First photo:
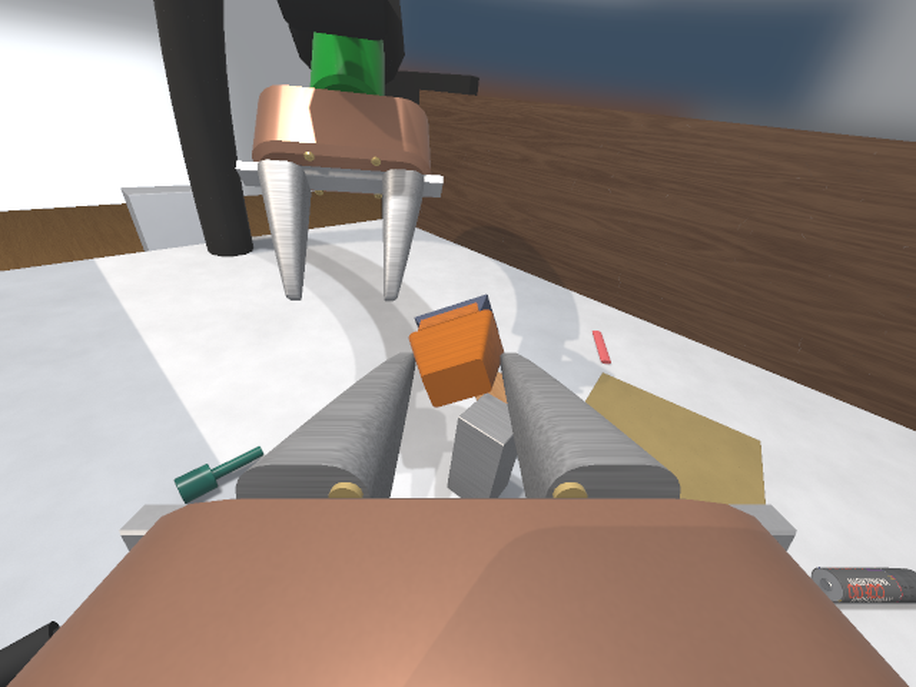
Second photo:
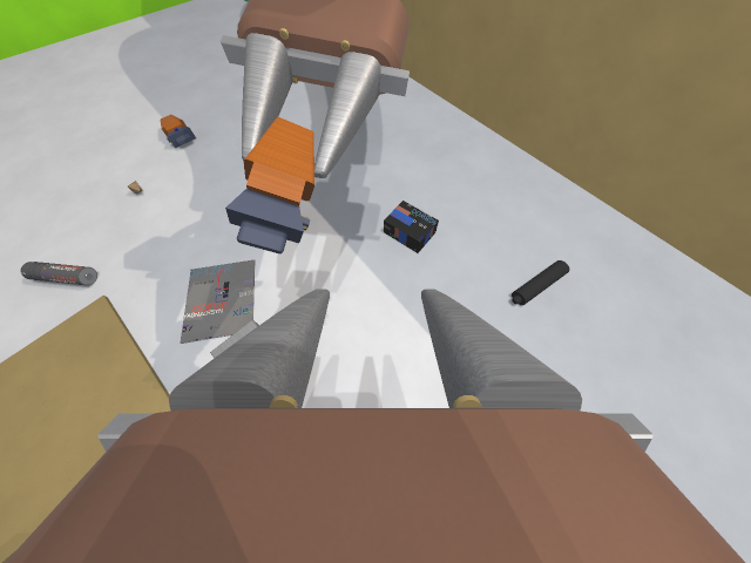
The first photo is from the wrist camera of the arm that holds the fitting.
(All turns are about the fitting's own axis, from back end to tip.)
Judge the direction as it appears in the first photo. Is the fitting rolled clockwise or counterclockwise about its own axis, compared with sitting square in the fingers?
Counterclockwise
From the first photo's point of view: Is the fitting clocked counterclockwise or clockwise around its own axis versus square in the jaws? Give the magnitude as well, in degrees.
Counterclockwise, 18.3 degrees
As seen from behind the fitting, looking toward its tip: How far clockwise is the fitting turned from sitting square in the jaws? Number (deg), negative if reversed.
-18.3
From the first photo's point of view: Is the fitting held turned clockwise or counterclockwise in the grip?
Counterclockwise
